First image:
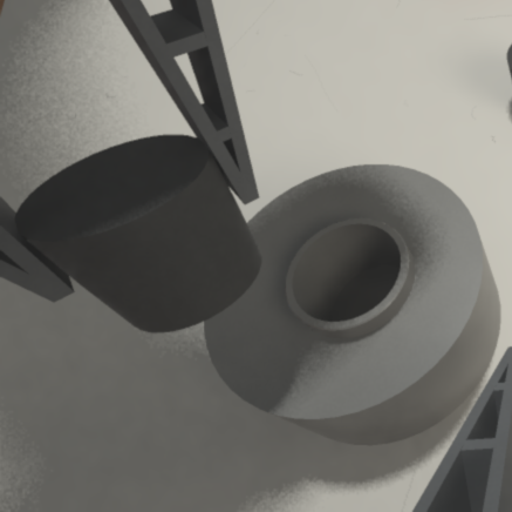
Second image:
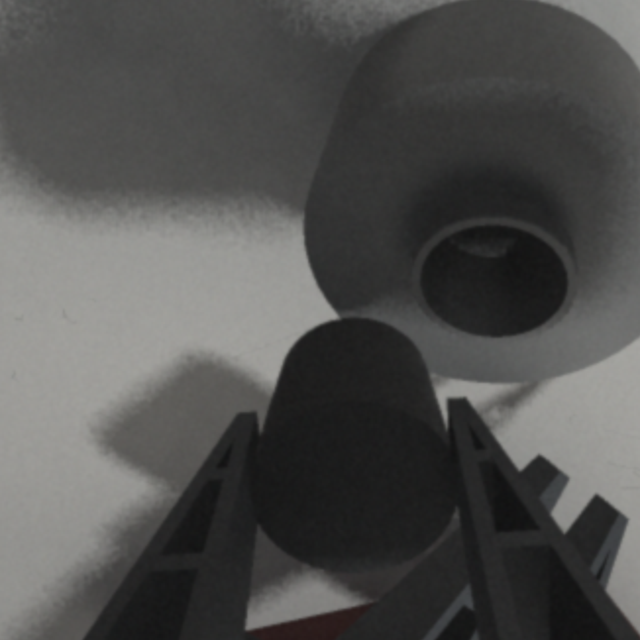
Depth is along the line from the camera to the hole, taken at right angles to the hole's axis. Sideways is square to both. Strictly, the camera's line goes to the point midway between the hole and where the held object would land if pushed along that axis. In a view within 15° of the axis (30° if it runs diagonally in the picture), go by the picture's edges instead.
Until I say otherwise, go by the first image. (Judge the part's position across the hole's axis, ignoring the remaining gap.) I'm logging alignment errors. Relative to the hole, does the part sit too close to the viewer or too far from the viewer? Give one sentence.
It sits too far from the viewer.
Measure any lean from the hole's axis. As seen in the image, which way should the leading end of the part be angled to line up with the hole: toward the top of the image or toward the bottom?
top
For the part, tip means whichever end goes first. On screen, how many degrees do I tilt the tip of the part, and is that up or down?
11.1°, up
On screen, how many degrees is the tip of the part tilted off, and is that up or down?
11.1°, down
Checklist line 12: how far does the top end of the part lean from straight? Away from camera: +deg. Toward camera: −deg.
12.3°
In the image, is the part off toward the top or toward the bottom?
Bottom
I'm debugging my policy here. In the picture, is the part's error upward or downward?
Downward
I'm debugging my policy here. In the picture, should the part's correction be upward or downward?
Upward
